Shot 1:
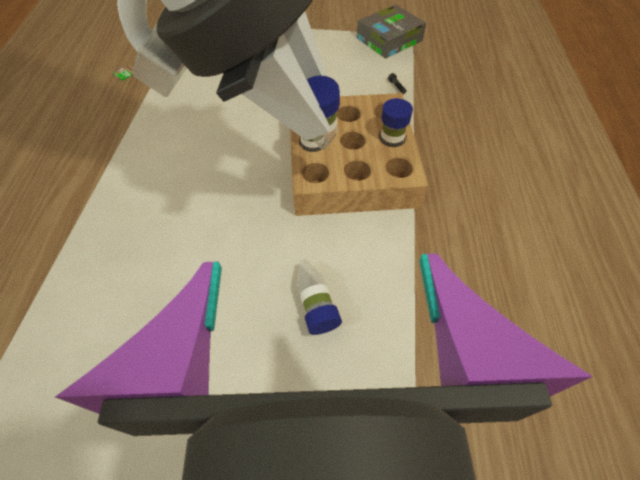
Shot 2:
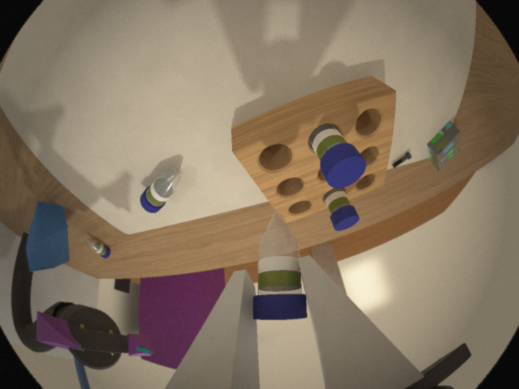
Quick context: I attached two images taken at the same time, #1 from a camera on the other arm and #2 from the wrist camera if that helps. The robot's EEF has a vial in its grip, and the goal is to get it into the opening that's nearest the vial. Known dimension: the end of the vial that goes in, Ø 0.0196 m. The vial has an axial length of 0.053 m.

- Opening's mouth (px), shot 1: (315, 171)
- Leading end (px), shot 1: (323, 146)
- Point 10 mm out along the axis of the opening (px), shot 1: (315, 162)
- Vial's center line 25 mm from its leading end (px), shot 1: (321, 122)
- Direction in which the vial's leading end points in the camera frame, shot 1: [0.05, 0.39, 0.92]
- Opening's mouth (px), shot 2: (276, 159)
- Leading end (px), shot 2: (277, 215)
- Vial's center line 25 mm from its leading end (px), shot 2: (279, 260)
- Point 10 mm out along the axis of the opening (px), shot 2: (279, 170)
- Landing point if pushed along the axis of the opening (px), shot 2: (266, 170)
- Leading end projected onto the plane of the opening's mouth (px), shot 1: (324, 179)
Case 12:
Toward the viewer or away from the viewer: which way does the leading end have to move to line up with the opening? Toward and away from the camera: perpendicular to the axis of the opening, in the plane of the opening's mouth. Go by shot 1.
Away
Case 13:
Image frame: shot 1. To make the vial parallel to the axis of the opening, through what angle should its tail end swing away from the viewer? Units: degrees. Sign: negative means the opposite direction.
9.1
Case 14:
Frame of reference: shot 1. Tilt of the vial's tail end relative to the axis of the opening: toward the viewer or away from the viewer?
Toward
